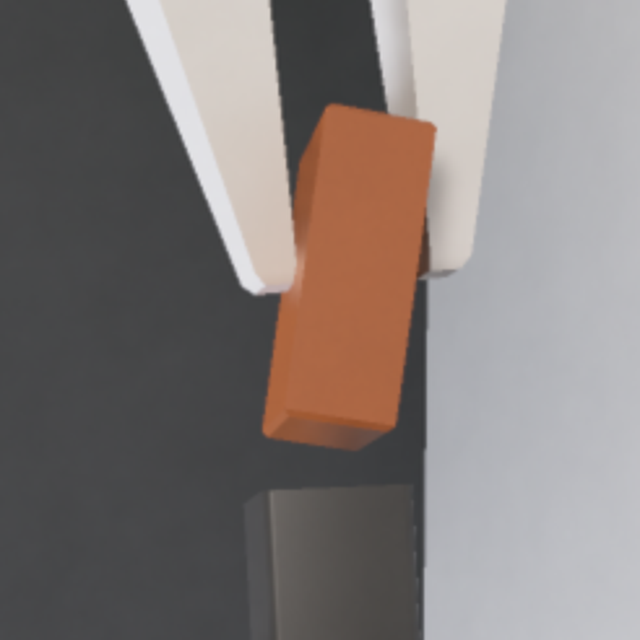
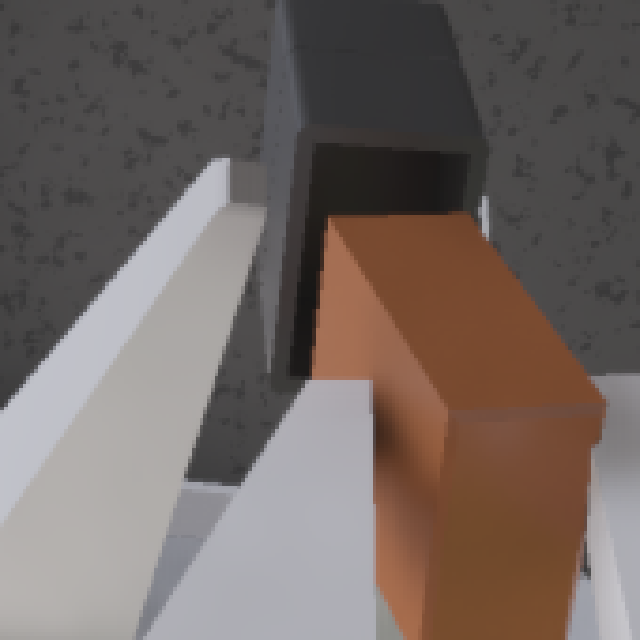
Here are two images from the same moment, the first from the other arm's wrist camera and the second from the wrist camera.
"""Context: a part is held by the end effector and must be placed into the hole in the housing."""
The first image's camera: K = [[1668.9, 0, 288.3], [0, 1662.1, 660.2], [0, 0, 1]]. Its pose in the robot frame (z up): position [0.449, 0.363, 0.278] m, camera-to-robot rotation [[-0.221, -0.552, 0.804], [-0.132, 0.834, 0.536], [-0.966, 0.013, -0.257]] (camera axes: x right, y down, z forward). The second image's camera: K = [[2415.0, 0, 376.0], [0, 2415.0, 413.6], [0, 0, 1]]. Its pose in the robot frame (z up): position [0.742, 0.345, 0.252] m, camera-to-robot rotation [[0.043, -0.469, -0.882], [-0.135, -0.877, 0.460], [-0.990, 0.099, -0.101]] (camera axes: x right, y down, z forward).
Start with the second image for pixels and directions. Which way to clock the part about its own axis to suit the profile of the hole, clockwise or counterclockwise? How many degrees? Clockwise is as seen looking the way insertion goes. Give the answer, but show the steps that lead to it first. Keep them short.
Across its leading end, its midline runs from (322, 330) to (443, 325)
Matched to the hole, that would run from (322, 329) to (443, 326)
So it's rolled about 1° counterclockwise
Answer: 1° clockwise
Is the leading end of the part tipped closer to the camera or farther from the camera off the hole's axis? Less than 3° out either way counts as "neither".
neither
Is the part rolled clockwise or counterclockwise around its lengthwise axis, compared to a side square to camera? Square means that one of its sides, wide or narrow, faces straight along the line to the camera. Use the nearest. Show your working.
Across its leading end, its midline runs from (322, 330) to (443, 325)
Square to the camera, that would run from (329, 360) to (437, 294)
So it's rolled about 33° clockwise
Answer: Clockwise
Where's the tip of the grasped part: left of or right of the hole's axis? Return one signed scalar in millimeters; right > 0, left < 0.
-0.4
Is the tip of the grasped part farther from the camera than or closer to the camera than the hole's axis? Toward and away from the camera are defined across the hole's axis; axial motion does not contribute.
Farther
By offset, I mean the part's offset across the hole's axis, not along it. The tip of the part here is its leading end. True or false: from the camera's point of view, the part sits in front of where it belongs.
False
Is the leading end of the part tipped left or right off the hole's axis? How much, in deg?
11° left
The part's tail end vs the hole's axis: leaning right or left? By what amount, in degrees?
11° right
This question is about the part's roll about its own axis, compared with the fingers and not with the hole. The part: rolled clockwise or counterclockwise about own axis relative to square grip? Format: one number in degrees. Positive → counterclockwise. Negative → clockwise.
-7
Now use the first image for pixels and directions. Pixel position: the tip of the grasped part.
(324, 434)
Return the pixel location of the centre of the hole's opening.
(323, 495)
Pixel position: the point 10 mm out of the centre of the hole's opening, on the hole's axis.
(317, 393)
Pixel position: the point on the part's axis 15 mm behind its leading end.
(345, 281)
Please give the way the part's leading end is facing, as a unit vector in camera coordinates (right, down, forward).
[-0.14, 0.99, 0.00]
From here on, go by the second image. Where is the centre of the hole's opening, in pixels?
(376, 268)
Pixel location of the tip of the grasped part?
(383, 327)
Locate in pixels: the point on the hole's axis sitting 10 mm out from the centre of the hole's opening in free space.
(389, 331)
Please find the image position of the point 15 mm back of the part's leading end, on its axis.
(445, 429)
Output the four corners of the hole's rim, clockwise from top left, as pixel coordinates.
(314, 142), (470, 153), (435, 387), (287, 378)
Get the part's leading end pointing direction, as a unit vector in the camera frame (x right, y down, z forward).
[-0.28, -0.49, 0.83]
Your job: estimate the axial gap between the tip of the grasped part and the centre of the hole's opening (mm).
5.7
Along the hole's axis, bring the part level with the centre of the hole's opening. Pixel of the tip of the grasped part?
(376, 291)
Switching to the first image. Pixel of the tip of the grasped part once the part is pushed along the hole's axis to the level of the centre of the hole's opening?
(327, 493)
